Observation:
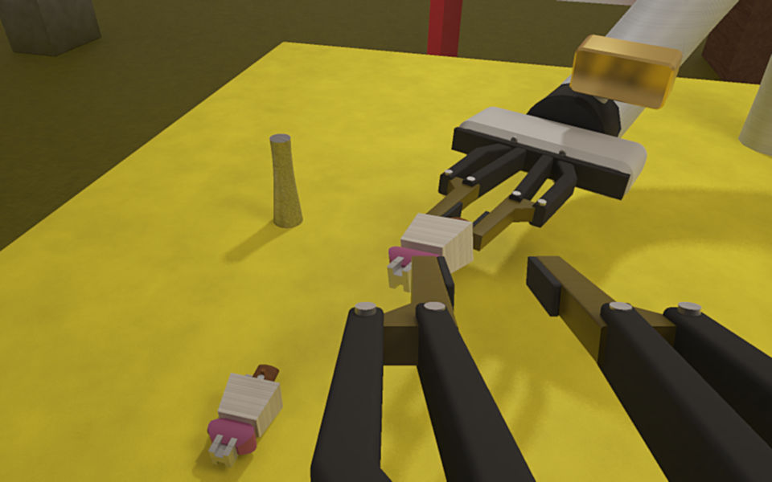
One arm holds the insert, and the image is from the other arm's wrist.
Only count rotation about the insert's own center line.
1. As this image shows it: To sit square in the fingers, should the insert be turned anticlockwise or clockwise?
Clockwise
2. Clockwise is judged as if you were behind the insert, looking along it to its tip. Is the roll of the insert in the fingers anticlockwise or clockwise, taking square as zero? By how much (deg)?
10° clockwise
